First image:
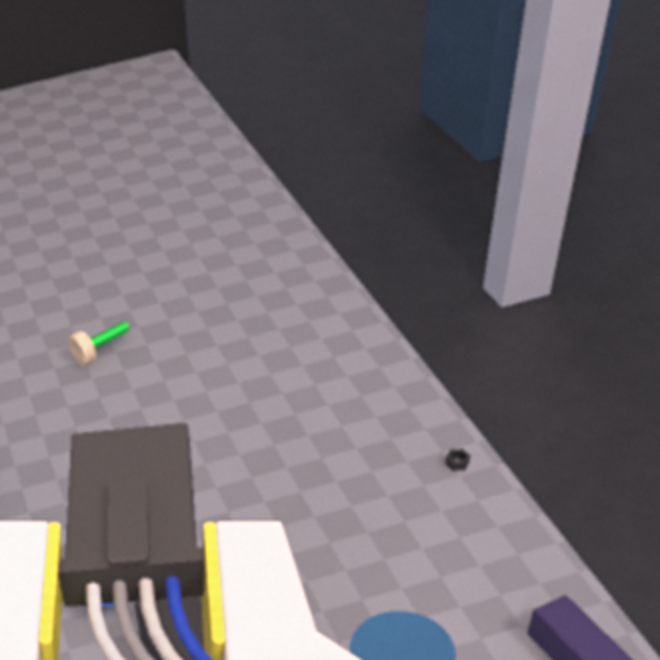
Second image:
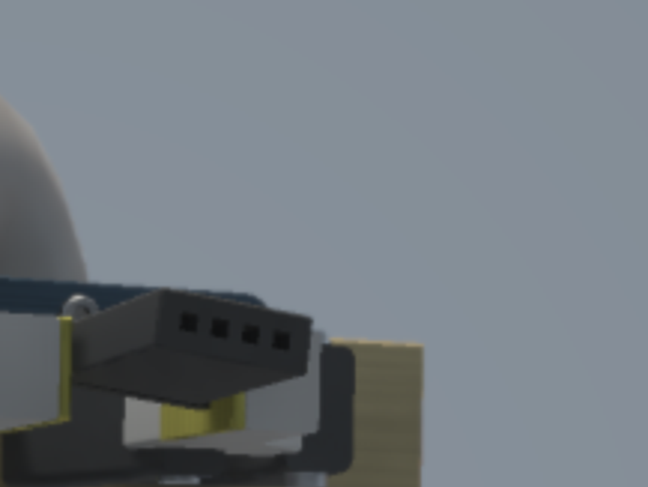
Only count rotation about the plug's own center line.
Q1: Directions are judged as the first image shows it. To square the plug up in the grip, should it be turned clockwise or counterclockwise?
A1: Clockwise
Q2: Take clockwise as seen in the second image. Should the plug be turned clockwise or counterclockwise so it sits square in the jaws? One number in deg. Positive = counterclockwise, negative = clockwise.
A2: +7
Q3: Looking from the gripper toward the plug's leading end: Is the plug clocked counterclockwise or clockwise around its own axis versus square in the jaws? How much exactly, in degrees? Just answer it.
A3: 7 degrees counterclockwise
